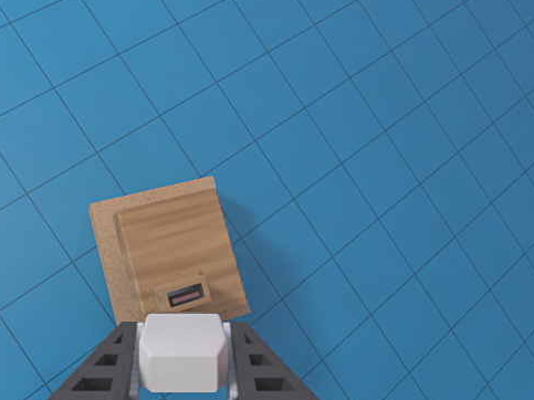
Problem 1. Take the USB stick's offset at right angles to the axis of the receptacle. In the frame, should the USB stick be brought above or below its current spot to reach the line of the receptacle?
Above
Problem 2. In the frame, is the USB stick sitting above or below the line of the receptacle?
Below
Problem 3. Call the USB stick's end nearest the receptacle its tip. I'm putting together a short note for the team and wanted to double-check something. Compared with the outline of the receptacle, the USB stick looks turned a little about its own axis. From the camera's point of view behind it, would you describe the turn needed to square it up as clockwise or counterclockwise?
Counterclockwise
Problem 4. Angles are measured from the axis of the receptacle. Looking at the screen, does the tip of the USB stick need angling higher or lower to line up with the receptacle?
Lower
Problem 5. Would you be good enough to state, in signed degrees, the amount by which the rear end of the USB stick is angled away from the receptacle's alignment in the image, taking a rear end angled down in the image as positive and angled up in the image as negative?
+9°
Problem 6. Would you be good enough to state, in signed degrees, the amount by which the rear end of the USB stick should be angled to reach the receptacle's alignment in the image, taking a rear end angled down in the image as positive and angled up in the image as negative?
-9°
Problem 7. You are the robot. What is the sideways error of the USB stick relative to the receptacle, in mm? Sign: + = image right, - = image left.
-7.6 mm
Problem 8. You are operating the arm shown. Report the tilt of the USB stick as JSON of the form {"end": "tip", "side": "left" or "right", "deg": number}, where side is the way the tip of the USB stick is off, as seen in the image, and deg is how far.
{"end": "tip", "side": "right", "deg": 15}
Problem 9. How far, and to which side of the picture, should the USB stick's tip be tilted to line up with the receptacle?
15° to the left
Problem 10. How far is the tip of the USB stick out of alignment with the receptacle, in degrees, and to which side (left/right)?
15 degrees, right
